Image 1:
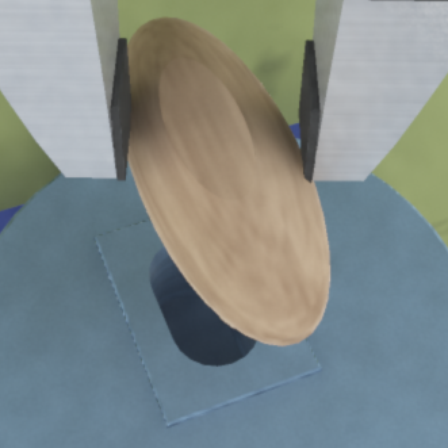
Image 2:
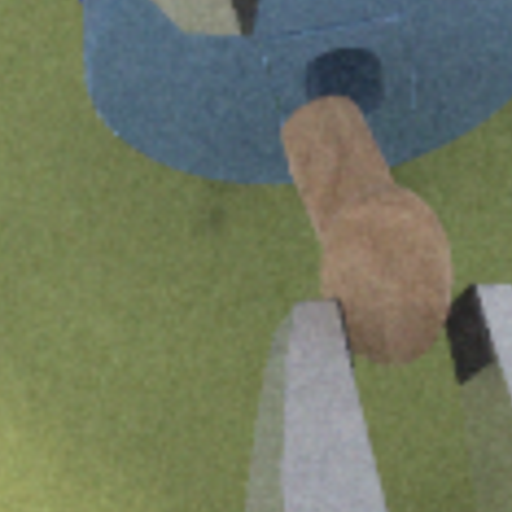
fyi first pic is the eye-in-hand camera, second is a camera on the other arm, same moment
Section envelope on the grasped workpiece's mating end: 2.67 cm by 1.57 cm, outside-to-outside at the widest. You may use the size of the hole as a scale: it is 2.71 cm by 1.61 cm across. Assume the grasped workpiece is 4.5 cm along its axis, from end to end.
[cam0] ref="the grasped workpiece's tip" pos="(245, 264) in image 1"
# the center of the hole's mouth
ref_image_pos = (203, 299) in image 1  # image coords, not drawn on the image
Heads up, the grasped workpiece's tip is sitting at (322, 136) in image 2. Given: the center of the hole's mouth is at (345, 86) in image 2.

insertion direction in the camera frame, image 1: [-0.03, 0.61, 0.79]
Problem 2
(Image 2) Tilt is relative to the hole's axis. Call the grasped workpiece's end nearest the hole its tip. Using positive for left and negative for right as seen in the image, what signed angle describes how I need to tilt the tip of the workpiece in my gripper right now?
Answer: -12°
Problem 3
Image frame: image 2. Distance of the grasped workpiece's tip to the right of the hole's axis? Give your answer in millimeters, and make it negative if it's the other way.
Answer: -6.3
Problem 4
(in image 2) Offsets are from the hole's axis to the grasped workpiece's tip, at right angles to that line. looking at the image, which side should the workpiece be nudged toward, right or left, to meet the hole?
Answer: right
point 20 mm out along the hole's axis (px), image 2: (360, 169)
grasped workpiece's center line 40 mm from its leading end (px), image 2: (401, 309)
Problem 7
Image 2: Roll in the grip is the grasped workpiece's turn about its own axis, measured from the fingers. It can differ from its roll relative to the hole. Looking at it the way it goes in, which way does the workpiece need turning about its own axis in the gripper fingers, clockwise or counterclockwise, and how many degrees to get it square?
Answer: 22° clockwise
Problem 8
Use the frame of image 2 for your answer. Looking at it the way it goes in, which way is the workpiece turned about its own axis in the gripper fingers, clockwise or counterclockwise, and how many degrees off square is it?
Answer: 22° counterclockwise
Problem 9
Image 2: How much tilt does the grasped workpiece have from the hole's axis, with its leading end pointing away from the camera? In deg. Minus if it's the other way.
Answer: 1
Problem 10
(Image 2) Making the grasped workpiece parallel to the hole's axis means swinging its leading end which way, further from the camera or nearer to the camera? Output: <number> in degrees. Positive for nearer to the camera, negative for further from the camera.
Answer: 1
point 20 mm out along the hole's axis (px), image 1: (208, 240)
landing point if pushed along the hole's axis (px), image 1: (240, 299)
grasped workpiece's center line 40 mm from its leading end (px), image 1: (210, 144)
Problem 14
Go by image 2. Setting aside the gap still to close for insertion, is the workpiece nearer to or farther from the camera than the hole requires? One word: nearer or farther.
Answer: nearer
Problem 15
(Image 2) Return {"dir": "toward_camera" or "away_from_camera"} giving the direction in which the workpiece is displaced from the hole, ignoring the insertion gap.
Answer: {"dir": "toward_camera"}
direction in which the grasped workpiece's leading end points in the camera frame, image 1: [0.16, 0.52, 0.84]
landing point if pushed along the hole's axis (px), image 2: (313, 85)
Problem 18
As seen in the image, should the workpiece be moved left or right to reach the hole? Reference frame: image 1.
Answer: Left
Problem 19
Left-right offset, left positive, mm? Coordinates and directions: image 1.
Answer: -6.6 mm
